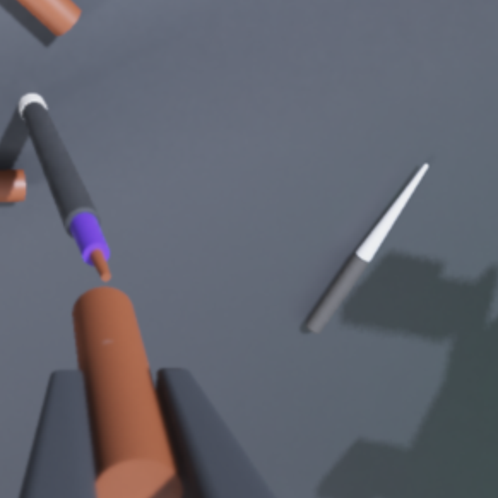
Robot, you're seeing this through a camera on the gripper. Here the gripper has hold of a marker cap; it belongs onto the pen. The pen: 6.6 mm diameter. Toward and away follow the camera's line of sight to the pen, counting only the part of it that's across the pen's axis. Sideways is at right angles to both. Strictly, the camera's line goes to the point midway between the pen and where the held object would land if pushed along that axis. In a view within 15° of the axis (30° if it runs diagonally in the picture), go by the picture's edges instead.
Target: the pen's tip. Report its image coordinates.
x=106, y=277
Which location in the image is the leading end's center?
x=102, y=312
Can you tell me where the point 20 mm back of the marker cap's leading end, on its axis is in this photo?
x=116, y=384
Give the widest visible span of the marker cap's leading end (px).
61
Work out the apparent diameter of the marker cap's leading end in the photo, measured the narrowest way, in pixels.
52
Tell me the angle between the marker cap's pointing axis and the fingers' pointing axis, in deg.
0
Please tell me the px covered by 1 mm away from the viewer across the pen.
3.9
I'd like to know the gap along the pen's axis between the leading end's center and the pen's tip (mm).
10
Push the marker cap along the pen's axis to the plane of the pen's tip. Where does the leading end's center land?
x=90, y=282
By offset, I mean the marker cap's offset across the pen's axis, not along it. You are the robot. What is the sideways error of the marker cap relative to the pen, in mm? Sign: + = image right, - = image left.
-3 mm
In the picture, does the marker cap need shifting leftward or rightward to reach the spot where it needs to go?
It needs shifting rightward.
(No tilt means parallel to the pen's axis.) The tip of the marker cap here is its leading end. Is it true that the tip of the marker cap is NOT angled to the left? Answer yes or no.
yes
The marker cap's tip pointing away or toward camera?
away
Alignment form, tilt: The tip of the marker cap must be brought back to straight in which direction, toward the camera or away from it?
The tip must be brought back 6° toward the camera.
